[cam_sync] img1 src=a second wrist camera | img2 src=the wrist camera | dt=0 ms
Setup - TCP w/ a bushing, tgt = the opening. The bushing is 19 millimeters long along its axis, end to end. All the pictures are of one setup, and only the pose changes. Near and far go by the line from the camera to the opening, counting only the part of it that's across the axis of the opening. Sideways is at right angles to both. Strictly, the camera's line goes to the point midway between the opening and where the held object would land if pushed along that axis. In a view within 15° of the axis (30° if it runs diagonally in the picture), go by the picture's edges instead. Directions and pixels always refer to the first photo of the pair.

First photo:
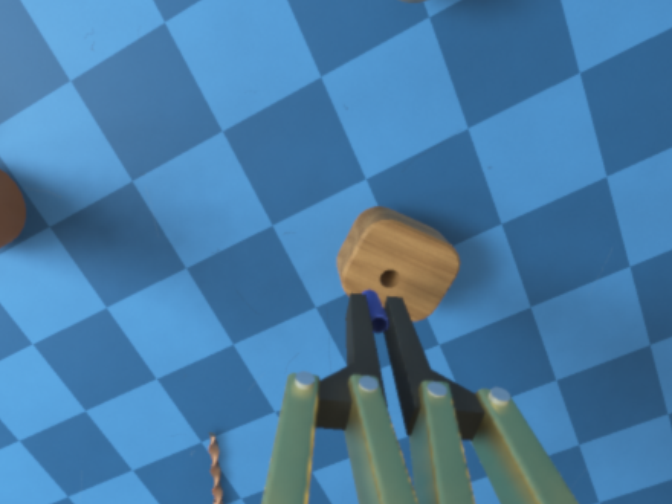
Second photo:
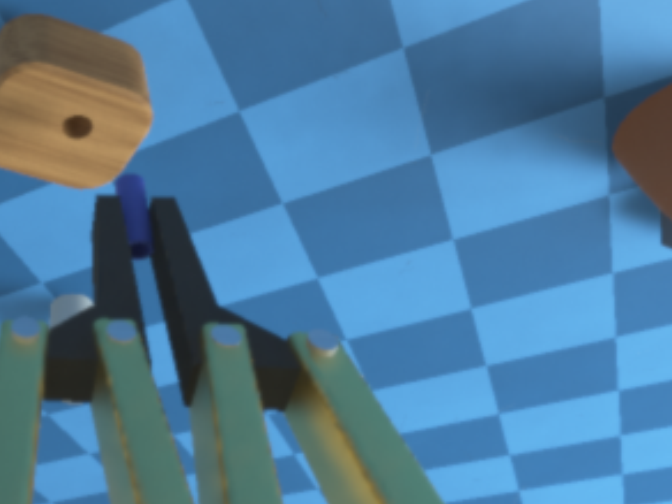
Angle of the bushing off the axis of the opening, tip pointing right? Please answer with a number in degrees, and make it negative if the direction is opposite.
0
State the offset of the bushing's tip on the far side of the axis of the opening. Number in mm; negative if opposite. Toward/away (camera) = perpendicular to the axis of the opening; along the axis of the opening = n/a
-4.9
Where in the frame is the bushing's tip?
(368, 298)
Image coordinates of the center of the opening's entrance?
(389, 278)

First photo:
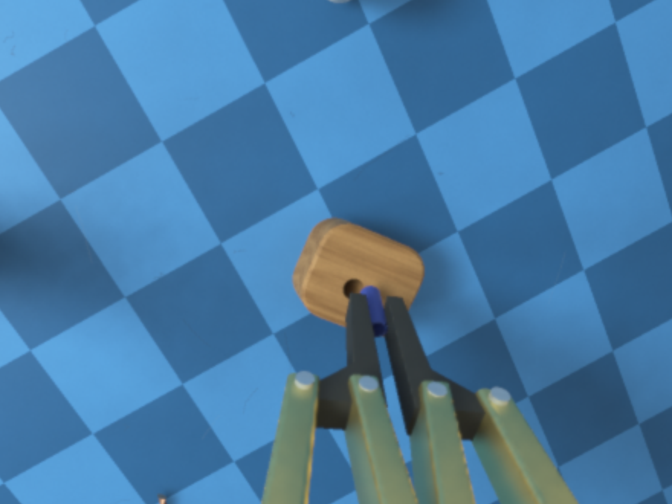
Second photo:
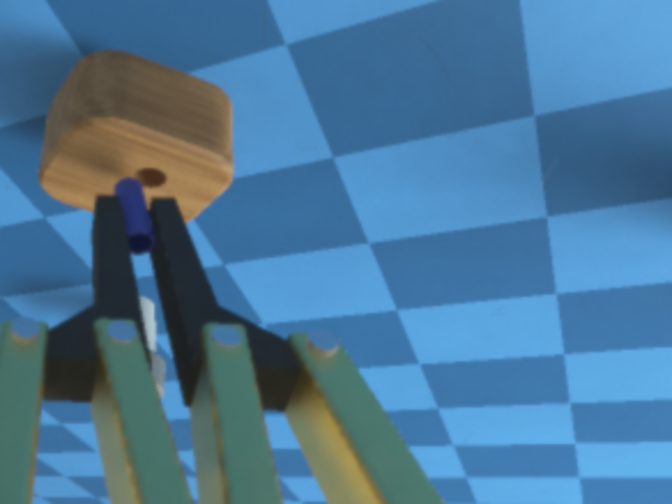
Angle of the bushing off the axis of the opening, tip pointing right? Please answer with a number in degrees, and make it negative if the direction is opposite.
8
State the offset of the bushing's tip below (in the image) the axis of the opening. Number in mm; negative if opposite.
0.7
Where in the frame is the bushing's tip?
(369, 293)
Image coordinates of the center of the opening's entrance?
(353, 289)

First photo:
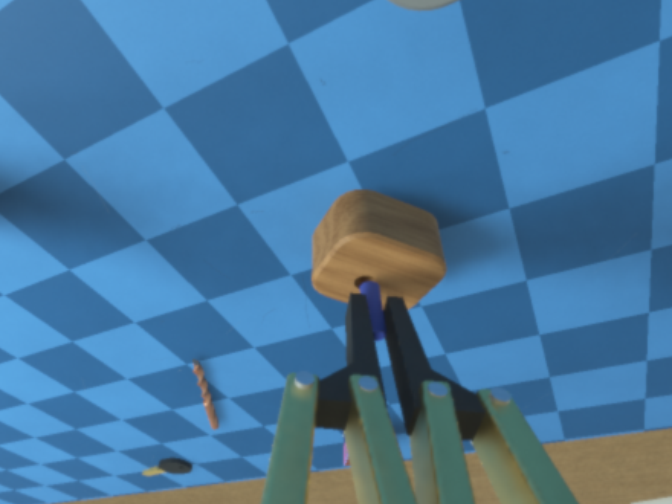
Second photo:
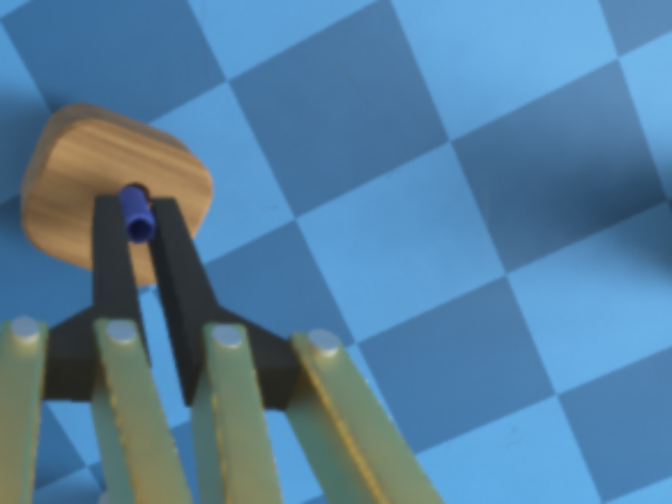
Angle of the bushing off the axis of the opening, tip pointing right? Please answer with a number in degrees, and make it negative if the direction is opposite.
-3
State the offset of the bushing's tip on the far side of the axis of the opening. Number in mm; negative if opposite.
0.4
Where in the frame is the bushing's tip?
(369, 287)
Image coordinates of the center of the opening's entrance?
(365, 282)
